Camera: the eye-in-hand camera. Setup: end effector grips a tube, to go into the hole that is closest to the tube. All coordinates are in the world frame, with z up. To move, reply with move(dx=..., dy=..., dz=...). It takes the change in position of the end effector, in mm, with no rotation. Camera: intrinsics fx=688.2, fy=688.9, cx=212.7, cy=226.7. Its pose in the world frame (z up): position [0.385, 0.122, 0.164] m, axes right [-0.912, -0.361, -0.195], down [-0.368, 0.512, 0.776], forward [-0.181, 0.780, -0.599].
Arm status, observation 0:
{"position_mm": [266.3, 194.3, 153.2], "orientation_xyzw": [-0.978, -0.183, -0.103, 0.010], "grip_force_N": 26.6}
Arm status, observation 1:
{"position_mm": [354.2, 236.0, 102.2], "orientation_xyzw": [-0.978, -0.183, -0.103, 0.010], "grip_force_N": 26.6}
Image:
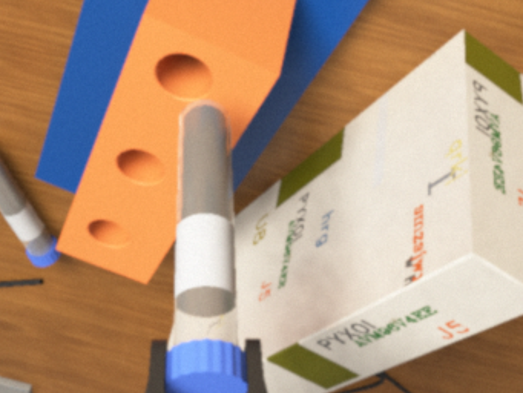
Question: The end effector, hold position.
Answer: move(dx=0.0, dy=0.0, dz=0.0)
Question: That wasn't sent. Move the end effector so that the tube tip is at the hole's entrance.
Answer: move(dx=7.6, dy=2.8, dz=-12.7)
